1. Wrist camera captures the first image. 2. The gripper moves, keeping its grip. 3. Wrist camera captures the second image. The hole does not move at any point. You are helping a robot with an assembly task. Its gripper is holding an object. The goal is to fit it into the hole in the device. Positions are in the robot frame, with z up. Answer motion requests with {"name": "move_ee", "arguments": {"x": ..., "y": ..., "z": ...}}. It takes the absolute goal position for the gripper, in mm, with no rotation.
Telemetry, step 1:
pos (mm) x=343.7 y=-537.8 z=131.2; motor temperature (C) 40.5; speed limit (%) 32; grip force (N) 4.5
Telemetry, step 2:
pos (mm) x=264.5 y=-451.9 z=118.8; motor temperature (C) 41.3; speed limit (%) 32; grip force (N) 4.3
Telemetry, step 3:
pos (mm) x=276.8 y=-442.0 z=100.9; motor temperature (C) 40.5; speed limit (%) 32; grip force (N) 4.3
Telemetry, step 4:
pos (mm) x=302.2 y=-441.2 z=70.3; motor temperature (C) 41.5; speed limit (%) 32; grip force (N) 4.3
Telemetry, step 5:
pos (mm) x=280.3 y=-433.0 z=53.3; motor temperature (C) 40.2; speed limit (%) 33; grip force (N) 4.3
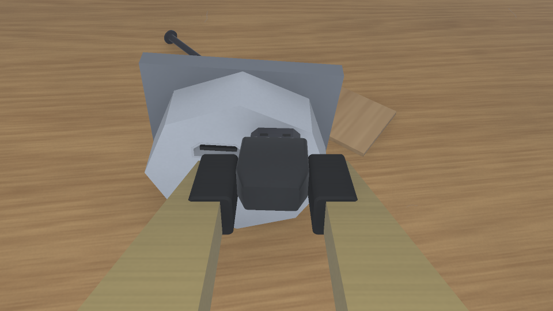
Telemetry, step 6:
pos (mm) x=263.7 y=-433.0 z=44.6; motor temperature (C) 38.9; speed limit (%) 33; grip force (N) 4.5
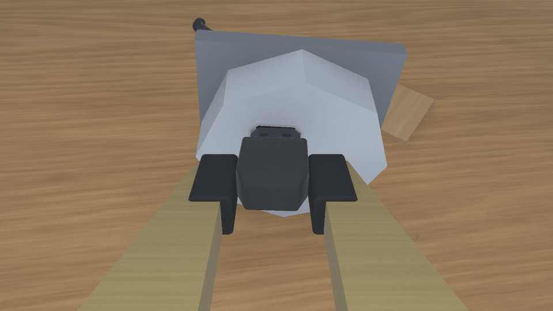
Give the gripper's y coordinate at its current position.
-433.0

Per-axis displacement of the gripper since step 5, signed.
x=-16.6 y=0.0 z=-8.7

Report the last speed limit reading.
33%
